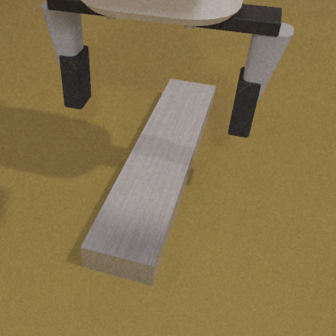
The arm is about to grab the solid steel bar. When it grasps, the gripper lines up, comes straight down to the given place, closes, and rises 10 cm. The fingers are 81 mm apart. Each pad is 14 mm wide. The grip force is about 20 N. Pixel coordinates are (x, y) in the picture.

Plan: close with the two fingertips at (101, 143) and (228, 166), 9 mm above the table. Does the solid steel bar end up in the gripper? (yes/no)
yes
